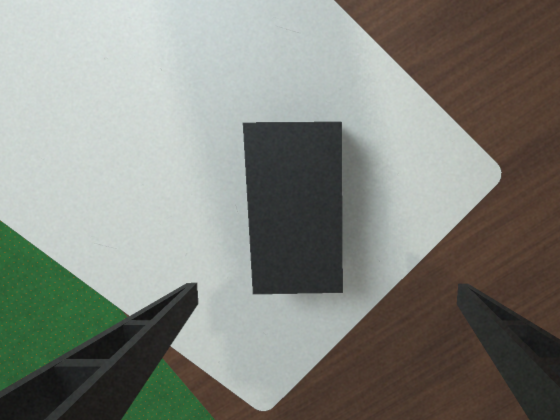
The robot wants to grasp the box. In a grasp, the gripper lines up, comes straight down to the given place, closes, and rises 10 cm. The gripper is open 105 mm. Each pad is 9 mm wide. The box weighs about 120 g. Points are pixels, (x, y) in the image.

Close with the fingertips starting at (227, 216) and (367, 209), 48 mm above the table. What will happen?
It's held firmly, and lifts cleanly.
